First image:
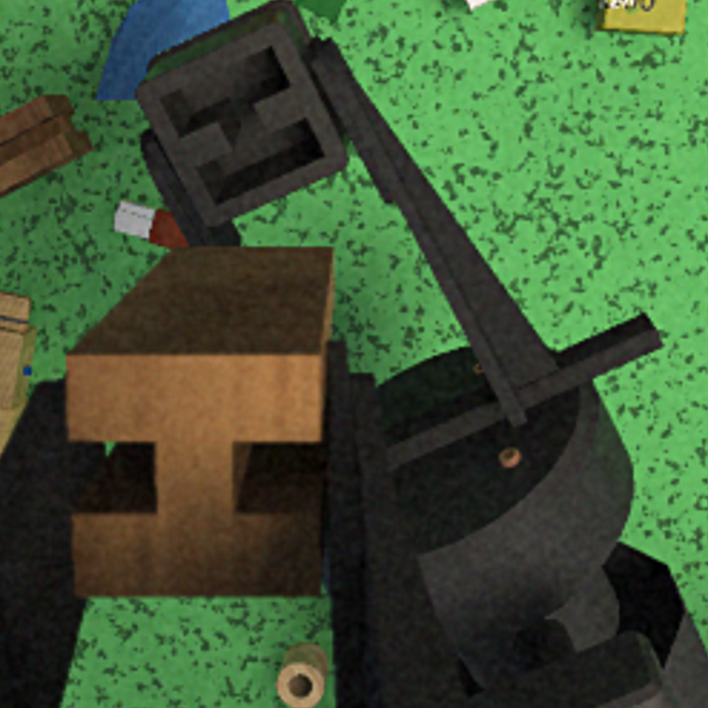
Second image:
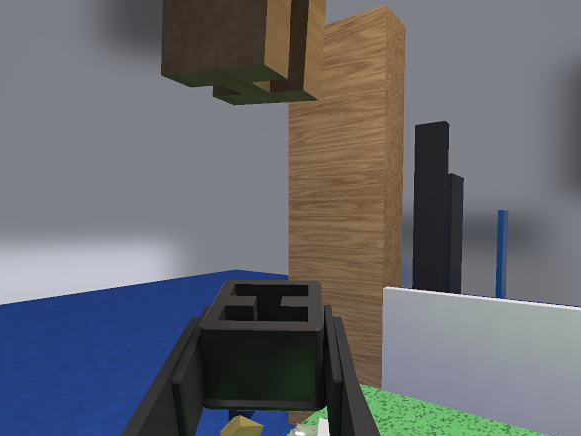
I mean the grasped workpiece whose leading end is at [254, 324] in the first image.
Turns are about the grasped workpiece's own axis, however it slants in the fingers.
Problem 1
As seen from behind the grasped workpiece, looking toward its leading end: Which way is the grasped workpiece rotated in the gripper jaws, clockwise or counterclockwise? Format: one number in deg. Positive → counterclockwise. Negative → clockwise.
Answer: -1
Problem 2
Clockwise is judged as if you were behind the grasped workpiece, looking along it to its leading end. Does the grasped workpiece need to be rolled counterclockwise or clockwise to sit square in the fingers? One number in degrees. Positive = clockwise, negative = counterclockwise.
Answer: -1
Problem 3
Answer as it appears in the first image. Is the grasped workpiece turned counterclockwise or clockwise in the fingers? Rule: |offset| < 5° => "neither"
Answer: neither
